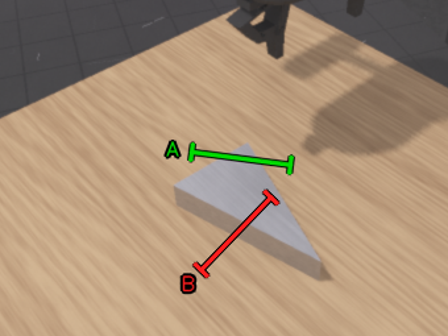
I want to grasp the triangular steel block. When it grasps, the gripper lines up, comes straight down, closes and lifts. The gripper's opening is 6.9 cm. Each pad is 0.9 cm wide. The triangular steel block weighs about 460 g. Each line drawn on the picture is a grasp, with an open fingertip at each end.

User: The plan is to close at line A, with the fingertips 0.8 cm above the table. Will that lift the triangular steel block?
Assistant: No
